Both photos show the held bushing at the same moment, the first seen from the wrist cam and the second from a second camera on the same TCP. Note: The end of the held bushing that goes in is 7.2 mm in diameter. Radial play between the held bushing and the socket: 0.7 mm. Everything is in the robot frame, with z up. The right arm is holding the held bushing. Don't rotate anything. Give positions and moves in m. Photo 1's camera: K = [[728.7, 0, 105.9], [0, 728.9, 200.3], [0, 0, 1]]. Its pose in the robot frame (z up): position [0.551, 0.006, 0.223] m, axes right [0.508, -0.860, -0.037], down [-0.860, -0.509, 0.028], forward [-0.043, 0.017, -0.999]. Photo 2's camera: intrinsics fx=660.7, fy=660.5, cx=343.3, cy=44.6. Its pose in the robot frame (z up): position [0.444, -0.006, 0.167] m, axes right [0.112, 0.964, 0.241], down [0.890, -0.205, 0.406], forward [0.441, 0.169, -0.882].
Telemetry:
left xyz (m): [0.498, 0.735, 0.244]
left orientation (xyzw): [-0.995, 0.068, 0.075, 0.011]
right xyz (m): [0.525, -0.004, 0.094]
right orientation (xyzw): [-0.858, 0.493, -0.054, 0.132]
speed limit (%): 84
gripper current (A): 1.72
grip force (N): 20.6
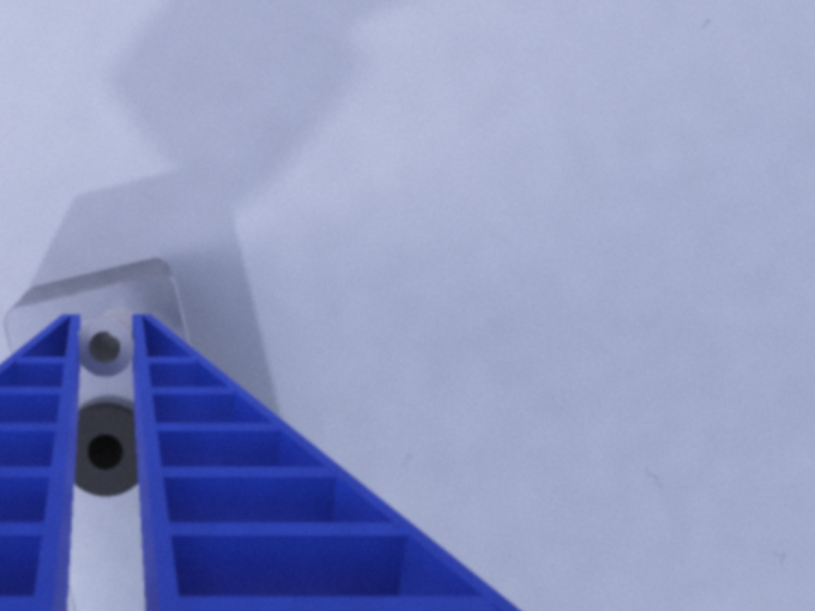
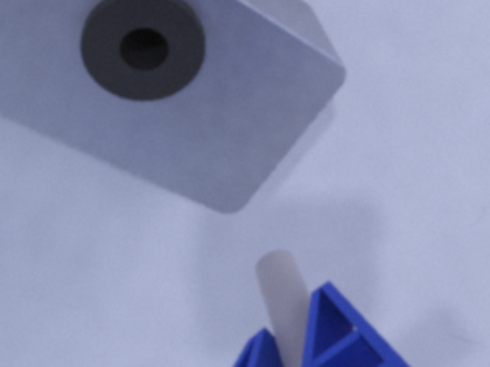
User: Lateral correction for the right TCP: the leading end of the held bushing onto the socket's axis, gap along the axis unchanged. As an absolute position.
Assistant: [0.493, -0.019, 0.094]
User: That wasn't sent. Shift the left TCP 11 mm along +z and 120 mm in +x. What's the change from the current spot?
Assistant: [0.120, 0.000, 0.011]
